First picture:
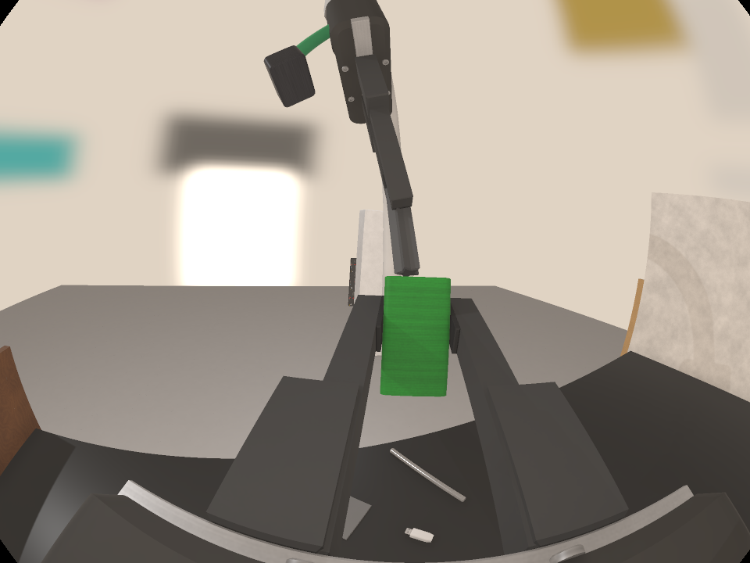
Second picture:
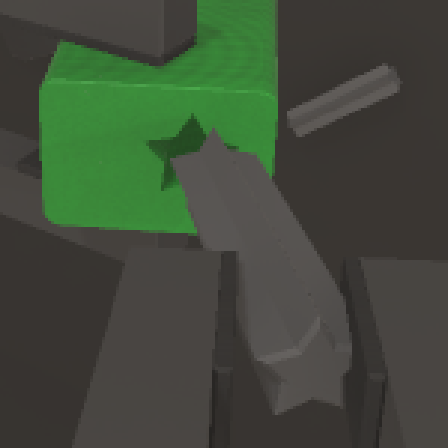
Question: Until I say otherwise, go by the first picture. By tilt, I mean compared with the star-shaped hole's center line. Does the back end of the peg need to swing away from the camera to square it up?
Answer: No
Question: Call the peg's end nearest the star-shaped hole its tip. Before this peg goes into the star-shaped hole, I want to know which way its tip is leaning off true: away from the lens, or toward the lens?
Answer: Toward the lens
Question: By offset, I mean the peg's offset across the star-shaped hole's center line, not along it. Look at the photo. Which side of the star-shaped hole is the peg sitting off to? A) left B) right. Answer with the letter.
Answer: A
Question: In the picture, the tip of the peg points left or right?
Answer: right
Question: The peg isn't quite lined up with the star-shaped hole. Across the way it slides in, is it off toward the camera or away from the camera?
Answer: away
